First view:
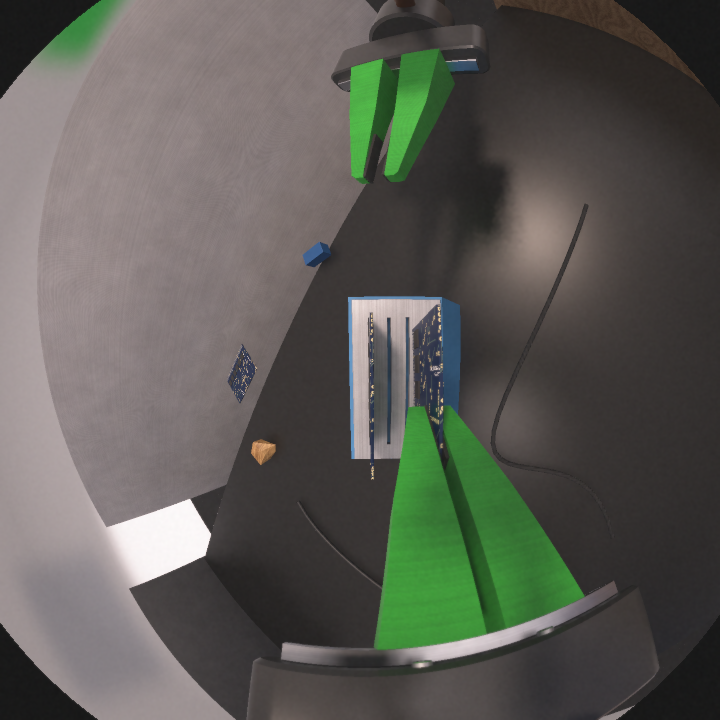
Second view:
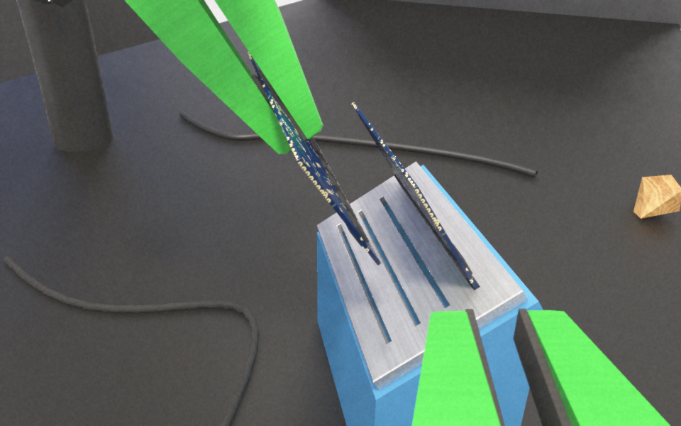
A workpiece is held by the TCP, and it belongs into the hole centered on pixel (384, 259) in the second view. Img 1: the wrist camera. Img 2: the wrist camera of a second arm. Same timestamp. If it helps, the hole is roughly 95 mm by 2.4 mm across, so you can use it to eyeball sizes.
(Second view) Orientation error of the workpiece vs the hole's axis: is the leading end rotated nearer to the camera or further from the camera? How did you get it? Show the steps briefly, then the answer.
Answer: If it were straight, the workpiece would be seen about 61° from end-on
It's seen about 52° from end-on
Its tail end leans 61 - 52 = 9° nearer to the camera, so its leading end points further from the camera
So: further

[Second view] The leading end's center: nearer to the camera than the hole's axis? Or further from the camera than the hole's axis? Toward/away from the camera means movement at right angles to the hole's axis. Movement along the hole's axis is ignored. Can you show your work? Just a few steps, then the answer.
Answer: The second view: leading end at x=343, y=196, hole at x=384, y=259
The first view: leading end at x=414, y=406, hole at x=407, y=383
Let g be the gap along the axis, d the offset away from the second view's camera, and s the offset to the right in the second view
s ≈ 1.1 mm
In the second view it looks 32.8 mm out along the axis: 0.8 g + 0.59 d = 32.8
In the first view it looks 13.9 mm out along the axis: 0.23 g + 0.8 d - 0.55 s = 13.9
Solving: g = 35.1 mm, d = 8.1 mm
So: further
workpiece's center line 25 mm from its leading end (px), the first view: x=423, y=411
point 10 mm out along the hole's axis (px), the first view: x=409, y=386
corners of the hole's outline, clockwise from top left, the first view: x=405, y=319, x=409, y=319, x=407, y=442, x=404, y=442
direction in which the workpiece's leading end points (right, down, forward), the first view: [0.03, 0.07, 1.00]
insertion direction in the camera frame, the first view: [0.04, -0.10, 0.99]
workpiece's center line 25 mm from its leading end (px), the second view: x=315, y=158
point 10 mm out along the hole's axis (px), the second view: x=374, y=244
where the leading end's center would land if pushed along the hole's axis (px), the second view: x=380, y=249
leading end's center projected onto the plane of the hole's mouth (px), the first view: x=406, y=394
